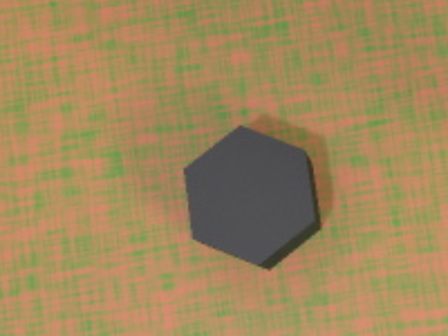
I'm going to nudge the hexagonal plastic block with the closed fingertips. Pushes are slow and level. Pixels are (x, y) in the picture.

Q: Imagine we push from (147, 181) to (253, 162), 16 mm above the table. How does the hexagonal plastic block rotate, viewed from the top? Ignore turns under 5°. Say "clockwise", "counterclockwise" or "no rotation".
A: clockwise
